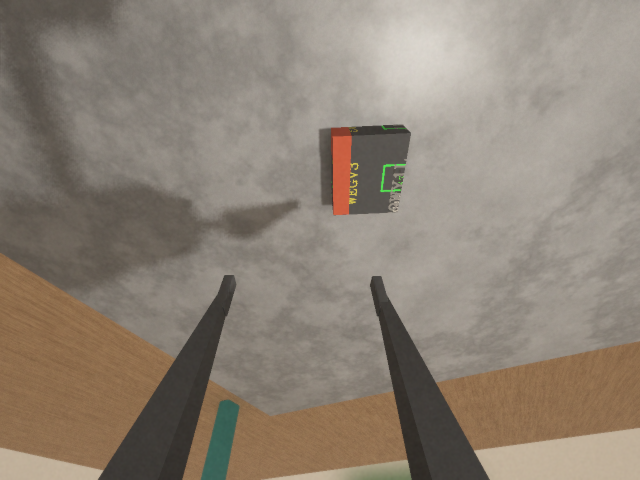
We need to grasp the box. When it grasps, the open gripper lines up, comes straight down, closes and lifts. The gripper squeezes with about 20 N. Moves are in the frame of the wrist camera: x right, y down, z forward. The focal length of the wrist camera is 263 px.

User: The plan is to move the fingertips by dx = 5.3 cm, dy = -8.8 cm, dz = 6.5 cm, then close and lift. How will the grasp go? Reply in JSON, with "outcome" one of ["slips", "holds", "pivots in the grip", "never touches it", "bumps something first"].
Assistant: {"outcome": "holds"}

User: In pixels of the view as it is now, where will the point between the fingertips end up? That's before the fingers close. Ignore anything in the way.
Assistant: (371, 165)

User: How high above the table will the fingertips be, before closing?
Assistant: 1.4 cm
